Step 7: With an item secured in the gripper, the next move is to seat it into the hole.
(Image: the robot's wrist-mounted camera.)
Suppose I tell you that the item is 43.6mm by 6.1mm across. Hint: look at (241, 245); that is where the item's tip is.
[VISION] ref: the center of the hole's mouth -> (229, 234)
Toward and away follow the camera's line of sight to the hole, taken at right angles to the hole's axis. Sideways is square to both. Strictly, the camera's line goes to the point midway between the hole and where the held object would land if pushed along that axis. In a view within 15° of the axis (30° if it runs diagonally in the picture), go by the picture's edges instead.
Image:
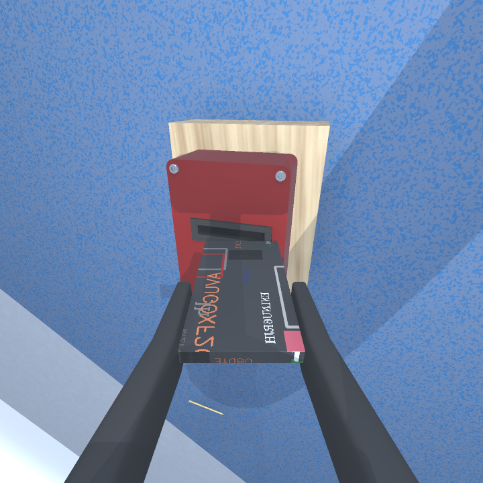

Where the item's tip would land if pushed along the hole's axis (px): (244, 241)
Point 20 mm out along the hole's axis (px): (218, 249)
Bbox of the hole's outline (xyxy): [197, 225, 264, 243]
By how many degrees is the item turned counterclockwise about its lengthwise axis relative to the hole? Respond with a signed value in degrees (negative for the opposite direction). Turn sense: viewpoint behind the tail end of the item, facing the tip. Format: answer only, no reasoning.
0
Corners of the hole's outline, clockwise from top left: (197, 225), (264, 233), (263, 243), (197, 234)
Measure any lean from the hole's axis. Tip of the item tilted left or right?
Left
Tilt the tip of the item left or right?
Right
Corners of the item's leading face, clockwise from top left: (205, 240), (277, 240), (276, 249), (206, 249)
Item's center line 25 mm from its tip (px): (241, 268)
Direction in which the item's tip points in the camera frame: [0.00, -0.47, 0.88]
